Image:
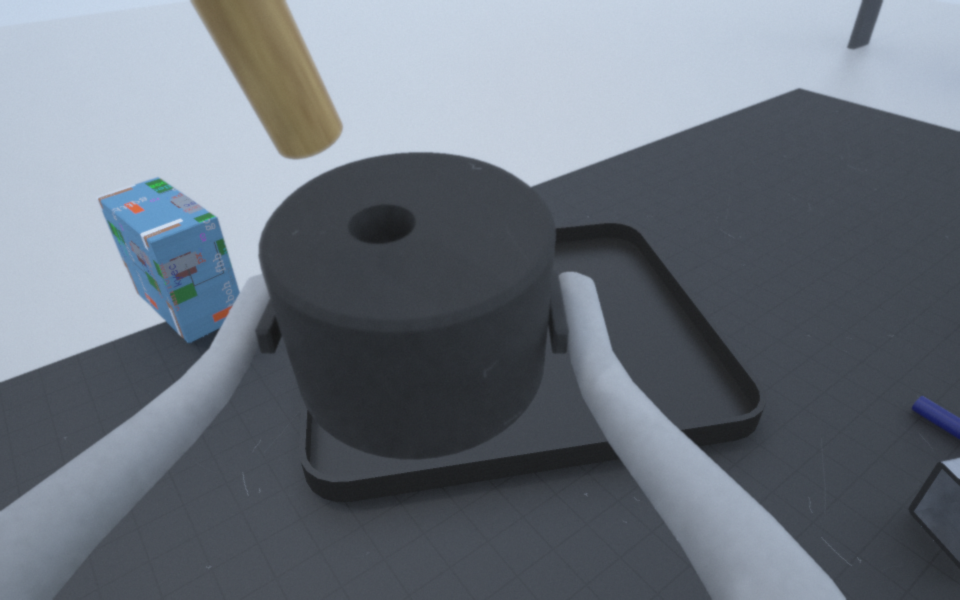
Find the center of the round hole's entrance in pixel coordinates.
(382,223)
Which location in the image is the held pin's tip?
(309,135)
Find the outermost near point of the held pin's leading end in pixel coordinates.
(313,156)
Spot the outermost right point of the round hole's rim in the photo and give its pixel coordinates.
(415,218)
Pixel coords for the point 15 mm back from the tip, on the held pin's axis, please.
(243,9)
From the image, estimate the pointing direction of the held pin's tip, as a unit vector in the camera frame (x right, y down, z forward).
[0.21, 0.60, 0.77]
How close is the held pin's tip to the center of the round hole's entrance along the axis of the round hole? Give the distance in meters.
0.0129 m
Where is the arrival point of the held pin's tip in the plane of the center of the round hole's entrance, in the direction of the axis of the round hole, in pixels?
(329,228)
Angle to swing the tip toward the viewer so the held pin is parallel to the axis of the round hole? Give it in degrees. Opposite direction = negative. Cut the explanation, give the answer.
+7
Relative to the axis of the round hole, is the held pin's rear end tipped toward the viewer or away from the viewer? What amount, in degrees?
toward, 7°
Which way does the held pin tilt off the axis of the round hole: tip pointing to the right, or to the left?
right
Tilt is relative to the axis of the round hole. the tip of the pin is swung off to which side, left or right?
right
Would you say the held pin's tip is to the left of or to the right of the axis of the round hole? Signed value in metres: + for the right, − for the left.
-0.0067
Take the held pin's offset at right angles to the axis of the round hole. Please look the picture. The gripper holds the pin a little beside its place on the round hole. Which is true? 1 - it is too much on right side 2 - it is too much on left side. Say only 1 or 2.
2
